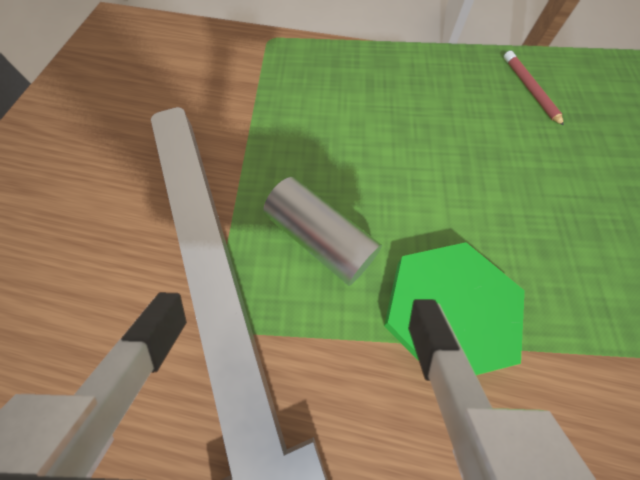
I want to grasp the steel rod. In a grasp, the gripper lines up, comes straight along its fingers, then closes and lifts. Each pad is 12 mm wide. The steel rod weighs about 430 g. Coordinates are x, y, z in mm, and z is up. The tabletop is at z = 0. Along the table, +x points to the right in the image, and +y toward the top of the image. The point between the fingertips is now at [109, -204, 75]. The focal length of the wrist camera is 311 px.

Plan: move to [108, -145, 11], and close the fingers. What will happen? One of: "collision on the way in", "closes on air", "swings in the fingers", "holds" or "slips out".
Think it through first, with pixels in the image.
Open fingertips: [239, 235] and [371, 238]
Their height above the table: 11 mm
Way in: a finger hits the steel rod at [377, 247].
Answer: collision on the way in

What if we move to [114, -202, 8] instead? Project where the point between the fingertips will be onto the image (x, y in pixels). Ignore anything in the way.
[313, 329]

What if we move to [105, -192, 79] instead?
[284, 276]

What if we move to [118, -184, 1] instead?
[320, 301]
